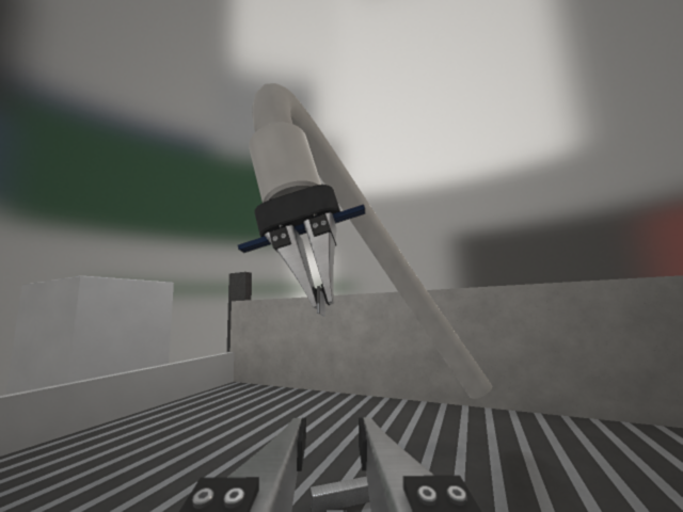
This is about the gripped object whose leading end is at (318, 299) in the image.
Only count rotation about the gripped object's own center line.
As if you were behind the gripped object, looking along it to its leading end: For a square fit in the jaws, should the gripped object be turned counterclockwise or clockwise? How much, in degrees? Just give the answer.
15° clockwise
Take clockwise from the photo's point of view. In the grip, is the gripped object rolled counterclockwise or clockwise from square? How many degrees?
15° clockwise
